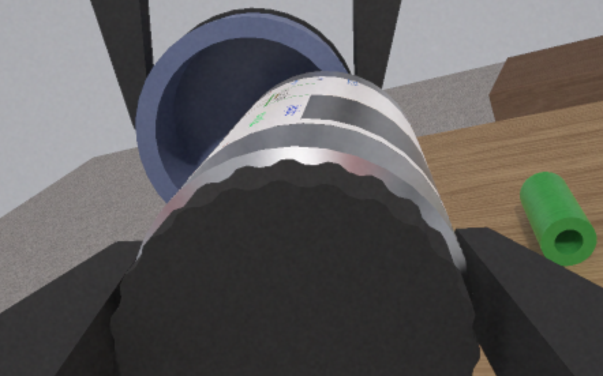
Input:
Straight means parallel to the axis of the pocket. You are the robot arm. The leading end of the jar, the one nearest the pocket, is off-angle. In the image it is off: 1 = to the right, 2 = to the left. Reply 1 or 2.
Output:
1
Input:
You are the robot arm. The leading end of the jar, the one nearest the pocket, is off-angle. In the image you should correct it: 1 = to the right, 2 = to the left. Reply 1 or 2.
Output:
2
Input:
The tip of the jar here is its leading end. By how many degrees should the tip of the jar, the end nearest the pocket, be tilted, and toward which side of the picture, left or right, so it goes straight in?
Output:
5° to the left
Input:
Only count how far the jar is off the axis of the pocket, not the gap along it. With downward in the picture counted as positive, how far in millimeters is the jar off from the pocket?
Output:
+7 mm
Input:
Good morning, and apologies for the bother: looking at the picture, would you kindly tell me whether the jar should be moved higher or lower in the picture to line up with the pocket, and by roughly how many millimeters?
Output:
Higher, by 7 mm
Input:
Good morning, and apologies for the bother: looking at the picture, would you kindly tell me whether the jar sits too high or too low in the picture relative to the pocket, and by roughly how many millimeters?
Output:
Too low, by 7 mm
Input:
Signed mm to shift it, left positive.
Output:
22 mm
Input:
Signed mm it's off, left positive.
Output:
-22 mm
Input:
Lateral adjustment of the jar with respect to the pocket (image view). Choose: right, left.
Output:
Left
